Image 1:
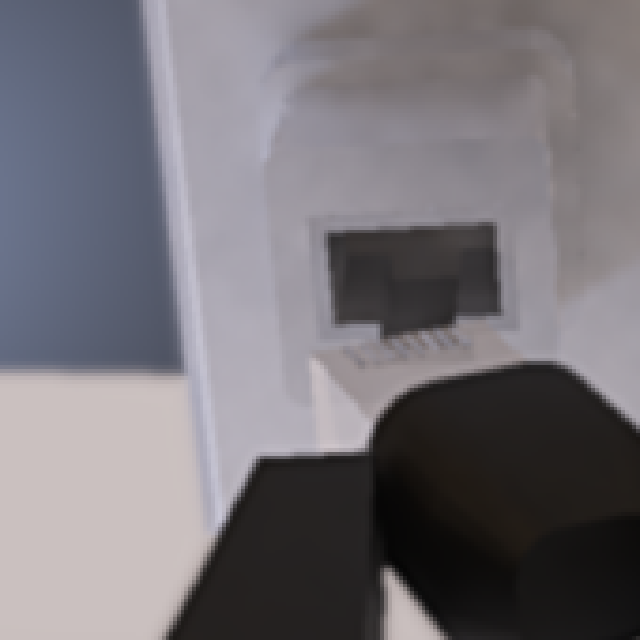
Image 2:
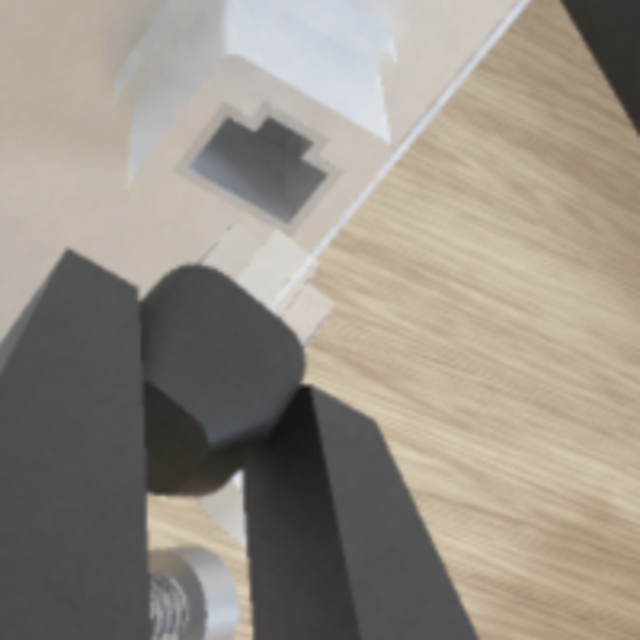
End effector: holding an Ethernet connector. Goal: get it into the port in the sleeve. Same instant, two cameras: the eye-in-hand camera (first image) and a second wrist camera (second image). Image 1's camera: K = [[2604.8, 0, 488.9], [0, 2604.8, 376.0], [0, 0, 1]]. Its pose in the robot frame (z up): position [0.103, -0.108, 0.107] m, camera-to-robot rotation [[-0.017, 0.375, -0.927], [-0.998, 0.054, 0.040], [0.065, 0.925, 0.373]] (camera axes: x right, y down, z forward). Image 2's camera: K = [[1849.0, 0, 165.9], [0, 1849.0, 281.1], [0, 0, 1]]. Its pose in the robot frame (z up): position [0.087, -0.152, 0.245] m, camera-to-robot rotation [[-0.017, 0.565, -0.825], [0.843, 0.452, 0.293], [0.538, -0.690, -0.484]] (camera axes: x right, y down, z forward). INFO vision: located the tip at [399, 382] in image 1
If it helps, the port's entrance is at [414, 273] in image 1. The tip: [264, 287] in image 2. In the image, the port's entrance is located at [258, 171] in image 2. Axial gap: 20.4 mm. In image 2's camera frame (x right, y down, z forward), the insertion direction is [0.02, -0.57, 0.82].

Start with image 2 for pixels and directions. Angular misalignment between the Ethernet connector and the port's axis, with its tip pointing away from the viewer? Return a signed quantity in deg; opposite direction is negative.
+14
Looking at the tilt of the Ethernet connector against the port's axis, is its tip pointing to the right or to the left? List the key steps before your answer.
Tip at [264, 287]
30 mm back along its center line: [155, 426]
If it were straight, that would be at [274, 509]
The difference has a component of 114.3 px to the left
At about 13.09 px/mm, that's 114.3 / 13.09 = 8.7 mm
Its back end leans asin(8.7 / 30) = 17° that way, so its tip points to the right
Final answer: right
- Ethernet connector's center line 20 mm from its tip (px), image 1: [513, 502]
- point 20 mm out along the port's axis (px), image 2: [263, 285]
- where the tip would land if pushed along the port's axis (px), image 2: [259, 170]
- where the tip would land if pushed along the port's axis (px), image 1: [413, 274]
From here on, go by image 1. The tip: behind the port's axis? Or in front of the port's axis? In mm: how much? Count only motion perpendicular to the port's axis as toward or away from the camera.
0.1 mm behind
